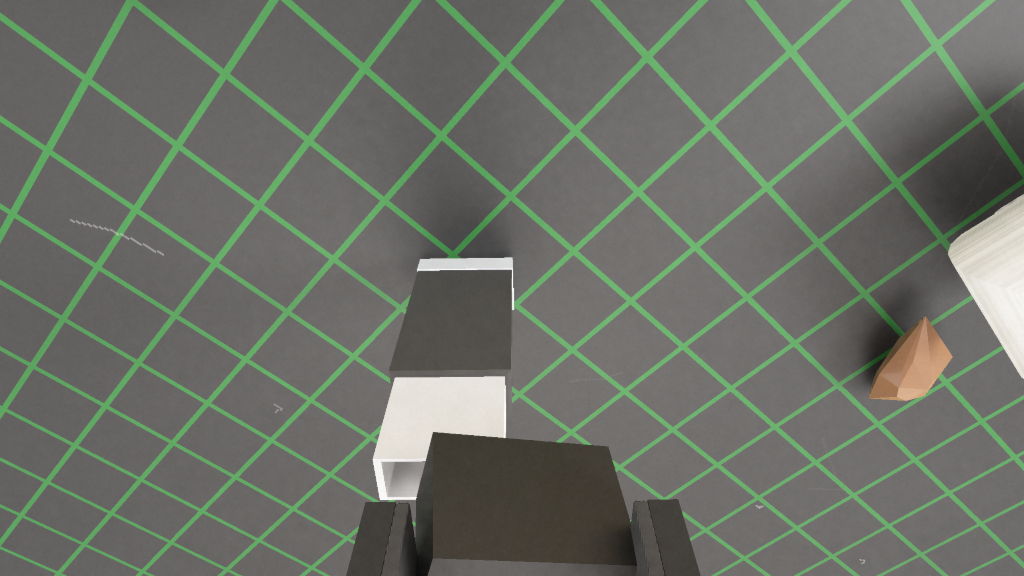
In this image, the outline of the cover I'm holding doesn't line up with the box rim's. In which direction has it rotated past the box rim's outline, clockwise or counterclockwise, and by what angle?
Clockwise, 15°.

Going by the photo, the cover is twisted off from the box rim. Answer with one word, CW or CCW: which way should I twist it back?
CCW

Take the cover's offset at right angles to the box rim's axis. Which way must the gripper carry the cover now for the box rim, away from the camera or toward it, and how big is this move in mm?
Away from the camera, 6.0 mm.

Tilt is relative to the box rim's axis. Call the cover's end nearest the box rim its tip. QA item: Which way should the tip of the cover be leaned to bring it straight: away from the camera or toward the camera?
The tip should be leaned 5° away from the camera.

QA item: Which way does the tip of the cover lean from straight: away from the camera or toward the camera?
The tip leans 5° toward the camera.

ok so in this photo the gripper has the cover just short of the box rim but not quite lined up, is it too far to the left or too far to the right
too far to the right

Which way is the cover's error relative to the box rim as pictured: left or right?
Right

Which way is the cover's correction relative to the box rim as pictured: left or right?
Left

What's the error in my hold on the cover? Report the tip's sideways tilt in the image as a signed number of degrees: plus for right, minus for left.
-7°
